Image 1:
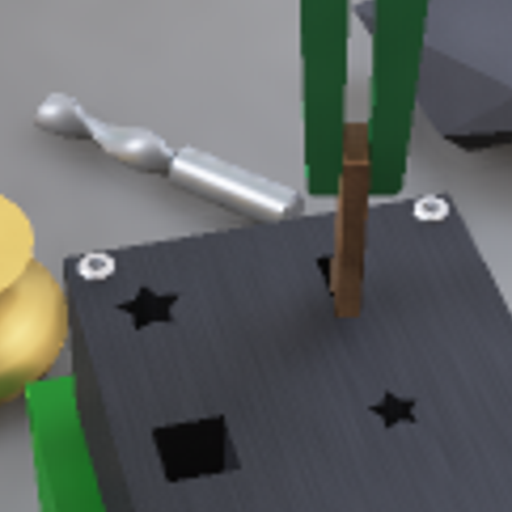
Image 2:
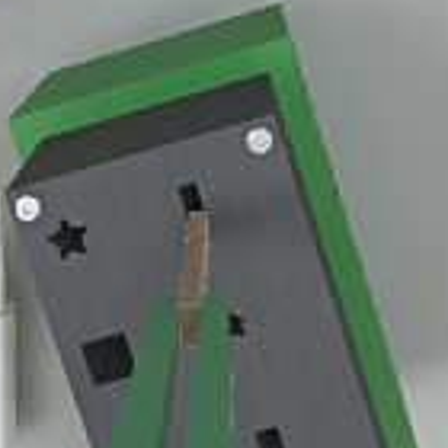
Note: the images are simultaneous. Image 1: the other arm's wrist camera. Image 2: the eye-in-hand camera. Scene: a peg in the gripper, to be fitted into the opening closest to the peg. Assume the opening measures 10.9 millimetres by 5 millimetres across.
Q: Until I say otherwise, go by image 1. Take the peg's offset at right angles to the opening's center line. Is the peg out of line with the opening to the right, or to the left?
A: right

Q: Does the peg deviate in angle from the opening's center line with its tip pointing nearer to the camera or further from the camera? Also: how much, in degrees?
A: Further, 5°

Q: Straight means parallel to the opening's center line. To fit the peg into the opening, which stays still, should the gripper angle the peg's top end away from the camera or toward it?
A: Angle the top end 5 degrees away from the camera.

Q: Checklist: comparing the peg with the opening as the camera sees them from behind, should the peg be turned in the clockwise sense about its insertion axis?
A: No

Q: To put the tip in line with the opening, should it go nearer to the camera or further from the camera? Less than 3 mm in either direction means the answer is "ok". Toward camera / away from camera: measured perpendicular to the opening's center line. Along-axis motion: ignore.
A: Further

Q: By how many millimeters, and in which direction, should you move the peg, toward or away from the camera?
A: 6.6 mm away from the camera
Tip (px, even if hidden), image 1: [346, 297]
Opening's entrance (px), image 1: [336, 274]
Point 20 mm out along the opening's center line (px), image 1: [339, 191]
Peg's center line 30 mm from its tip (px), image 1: [353, 179]
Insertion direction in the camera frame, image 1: [-0.05, 0.72, 0.69]
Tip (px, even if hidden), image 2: [199, 228]
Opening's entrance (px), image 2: [192, 203]
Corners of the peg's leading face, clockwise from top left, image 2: [191, 212], [204, 211], [207, 244], [193, 245]
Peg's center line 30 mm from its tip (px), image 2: [192, 301]
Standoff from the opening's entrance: 0.5 mm
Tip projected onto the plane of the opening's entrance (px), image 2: [199, 227]
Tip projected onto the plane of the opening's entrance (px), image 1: [345, 299]

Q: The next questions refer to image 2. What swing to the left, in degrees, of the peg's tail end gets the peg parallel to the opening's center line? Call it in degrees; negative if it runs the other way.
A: 1

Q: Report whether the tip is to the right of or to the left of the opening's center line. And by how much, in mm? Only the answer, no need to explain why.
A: Right, 2.7 mm

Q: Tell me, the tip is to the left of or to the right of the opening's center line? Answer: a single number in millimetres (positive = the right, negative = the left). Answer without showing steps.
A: 2.7
